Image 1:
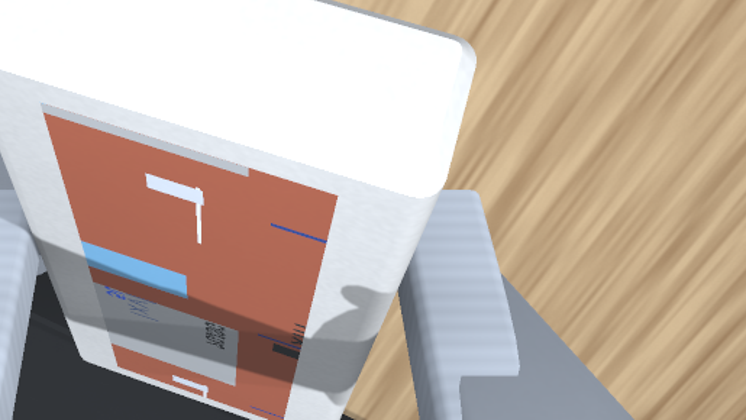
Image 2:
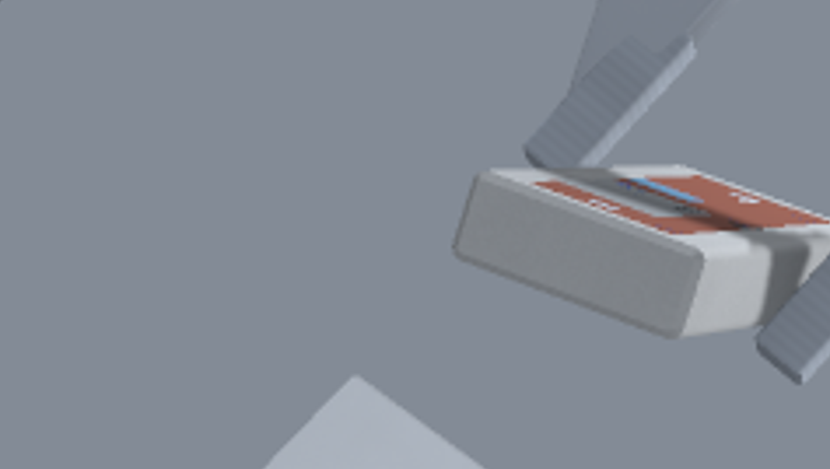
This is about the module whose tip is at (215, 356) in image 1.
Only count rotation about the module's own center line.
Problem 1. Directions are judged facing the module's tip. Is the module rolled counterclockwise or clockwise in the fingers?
counterclockwise
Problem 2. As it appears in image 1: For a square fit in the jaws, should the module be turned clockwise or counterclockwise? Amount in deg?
counterclockwise, 19 deg
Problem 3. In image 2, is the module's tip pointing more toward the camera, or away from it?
toward
